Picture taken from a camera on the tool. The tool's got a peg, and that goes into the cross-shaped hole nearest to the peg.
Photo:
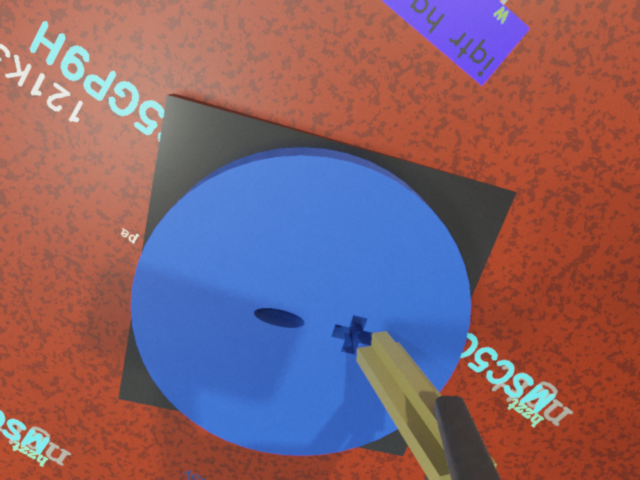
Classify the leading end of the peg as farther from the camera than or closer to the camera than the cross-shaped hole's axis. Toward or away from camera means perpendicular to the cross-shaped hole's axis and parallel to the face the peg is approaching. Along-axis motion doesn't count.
farther
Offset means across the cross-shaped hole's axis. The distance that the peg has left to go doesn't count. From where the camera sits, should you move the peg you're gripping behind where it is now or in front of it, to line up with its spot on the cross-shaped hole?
In front
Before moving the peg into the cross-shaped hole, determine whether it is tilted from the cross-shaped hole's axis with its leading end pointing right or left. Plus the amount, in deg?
left, 14 degrees
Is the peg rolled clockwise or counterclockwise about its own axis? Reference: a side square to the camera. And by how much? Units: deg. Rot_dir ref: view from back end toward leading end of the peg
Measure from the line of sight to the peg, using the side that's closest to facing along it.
clockwise, 34 degrees
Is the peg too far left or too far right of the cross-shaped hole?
right
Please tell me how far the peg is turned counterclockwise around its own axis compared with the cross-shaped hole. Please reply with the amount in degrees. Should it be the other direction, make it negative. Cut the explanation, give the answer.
14
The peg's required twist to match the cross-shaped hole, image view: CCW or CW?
CW
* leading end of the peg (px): (377, 351)
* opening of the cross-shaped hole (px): (354, 335)
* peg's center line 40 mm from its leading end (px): (437, 435)
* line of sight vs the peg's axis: 40 degrees
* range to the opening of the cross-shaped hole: 17.0 cm
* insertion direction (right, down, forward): [-0.02, -0.35, 0.94]
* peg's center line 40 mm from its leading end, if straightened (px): (399, 439)
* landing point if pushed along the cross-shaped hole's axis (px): (374, 338)
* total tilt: 15 degrees
